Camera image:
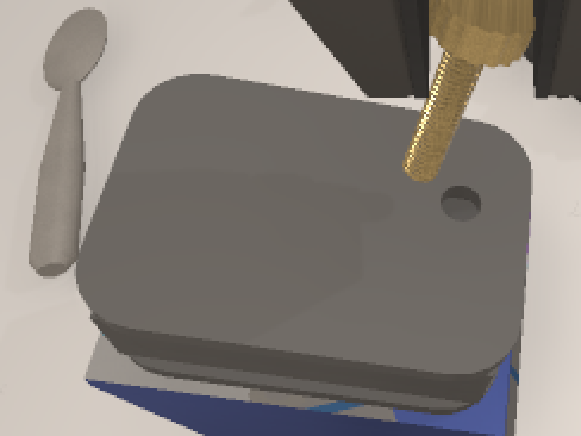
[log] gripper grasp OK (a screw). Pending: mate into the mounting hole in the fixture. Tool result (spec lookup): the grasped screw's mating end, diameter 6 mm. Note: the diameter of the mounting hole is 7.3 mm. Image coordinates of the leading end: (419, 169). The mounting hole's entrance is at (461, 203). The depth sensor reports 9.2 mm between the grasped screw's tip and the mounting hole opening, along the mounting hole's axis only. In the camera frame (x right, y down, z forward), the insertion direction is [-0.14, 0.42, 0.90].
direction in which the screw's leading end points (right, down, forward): [-0.31, 0.52, 0.79]
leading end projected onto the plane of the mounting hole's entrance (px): (415, 199)
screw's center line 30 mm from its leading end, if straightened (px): (439, 31)
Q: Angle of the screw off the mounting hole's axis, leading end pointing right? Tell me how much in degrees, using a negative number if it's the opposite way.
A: -9
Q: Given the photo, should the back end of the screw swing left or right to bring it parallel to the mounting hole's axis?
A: left
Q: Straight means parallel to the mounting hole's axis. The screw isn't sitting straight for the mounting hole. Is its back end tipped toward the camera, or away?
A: Away
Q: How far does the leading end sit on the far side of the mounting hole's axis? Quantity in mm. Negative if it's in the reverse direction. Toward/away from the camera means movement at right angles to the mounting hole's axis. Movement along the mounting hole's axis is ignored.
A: -1.2
